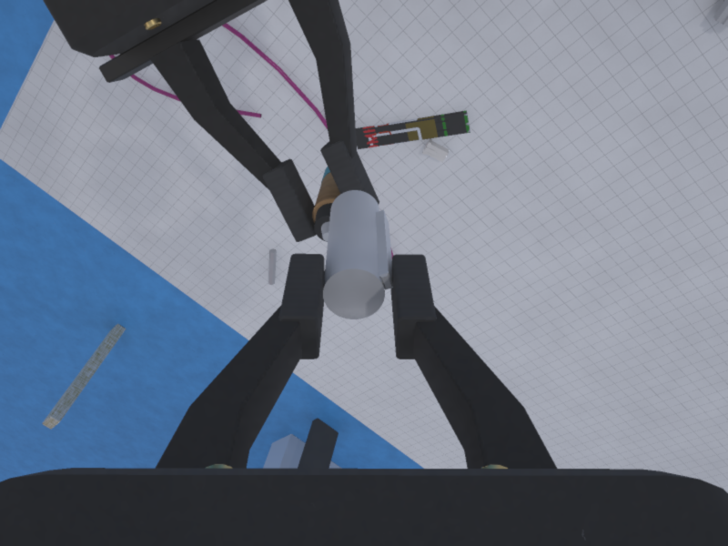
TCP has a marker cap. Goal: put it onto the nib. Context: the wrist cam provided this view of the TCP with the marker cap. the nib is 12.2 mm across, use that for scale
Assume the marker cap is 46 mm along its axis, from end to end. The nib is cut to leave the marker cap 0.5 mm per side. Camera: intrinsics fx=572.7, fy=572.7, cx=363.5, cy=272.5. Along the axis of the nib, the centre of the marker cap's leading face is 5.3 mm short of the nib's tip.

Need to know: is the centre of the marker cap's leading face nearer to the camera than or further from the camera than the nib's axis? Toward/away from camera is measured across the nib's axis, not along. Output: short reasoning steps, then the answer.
Leading end at [355, 212], nib at [327, 237]
Gap along the axis ≈ 5.3 mm
Pushed straight on, it lands at [356, 203]
Its miss has a component of 38.8 px nearer to the camera
Scale that way ≈ 2.54 px/mm
Offset = 38.8 / 2.54 = 15.3 mm
Answer: Nearer

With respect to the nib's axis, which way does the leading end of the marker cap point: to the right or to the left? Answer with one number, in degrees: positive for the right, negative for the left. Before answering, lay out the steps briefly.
Leading end at [355, 212]
30 mm back along its center line: [354, 262]
If it were straight, that would be at [344, 267]
The difference has a component of 8.2 px to the right
At about 3.63 px/mm, that's 8.2 / 3.63 = 2.3 mm
Its tail end leans asin(2.3 / 30) = 4° that way, so its leading end points to the left
Answer: -4

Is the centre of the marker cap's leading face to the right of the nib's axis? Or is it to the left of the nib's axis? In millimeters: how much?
Right, 7.0 mm

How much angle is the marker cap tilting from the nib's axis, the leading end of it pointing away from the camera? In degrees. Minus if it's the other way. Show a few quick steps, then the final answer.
Leading end at [355, 212]
30 mm back along its center line: [354, 262]
If it were straight, that would be at [344, 267]
The difference has a component of 7.1 px nearer to the camera
At about 2.92 px/mm, that's 7.1 / 2.92 = 2.4 mm
Its tail end leans asin(2.4 / 30) = 5° that way, so its leading end points further from the camera
Answer: +5
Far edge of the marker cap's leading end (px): [350, 233]
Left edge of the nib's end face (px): [322, 236]
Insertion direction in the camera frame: [0.08, -0.60, 0.80]
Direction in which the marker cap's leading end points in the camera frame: [-0.01, -0.55, 0.84]
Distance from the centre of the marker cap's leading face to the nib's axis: 16.8 mm
